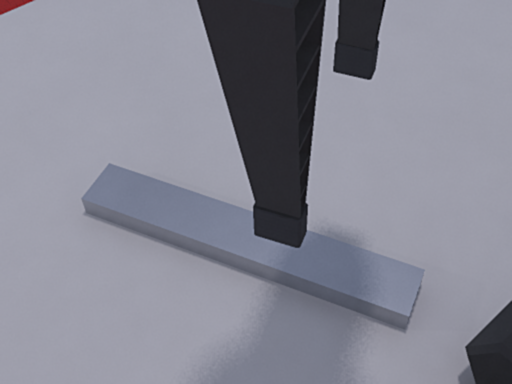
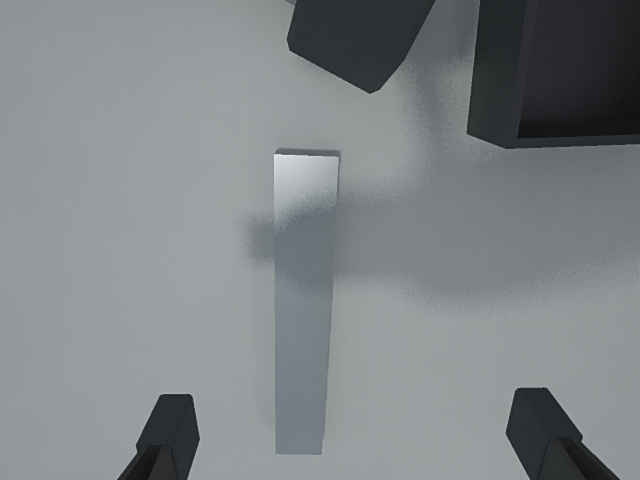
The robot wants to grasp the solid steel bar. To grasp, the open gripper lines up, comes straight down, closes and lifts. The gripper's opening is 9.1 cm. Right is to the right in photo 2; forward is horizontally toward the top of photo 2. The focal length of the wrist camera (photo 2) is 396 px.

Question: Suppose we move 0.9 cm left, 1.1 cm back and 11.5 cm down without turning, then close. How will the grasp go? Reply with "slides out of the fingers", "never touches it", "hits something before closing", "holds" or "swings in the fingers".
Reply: swings in the fingers
